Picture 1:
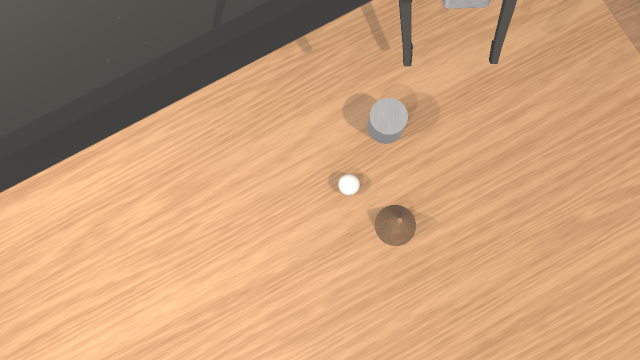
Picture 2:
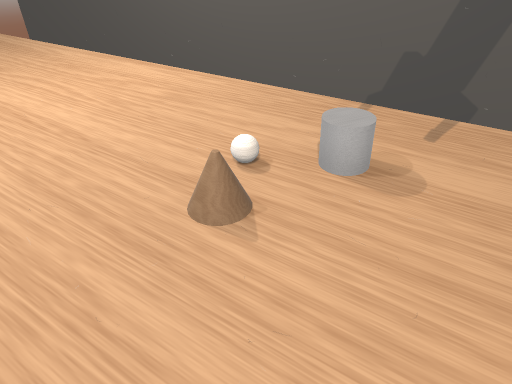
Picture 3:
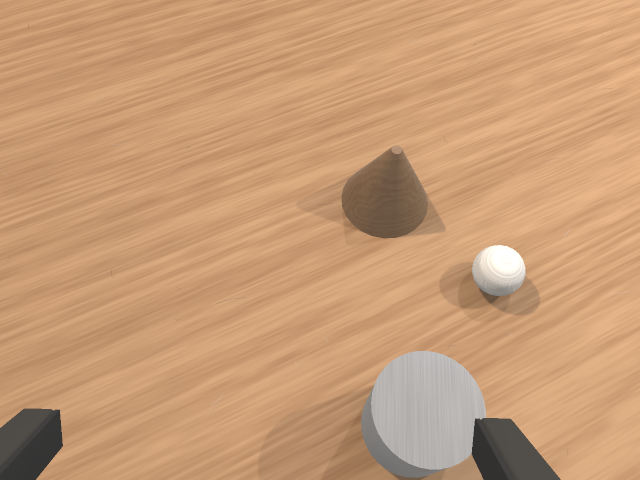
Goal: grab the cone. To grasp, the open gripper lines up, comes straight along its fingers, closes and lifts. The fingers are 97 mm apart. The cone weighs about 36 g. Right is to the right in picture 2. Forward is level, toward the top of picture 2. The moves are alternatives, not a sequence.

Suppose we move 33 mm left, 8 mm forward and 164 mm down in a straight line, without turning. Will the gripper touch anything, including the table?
Yes.

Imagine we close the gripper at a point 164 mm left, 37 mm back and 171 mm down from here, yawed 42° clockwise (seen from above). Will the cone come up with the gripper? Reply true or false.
false
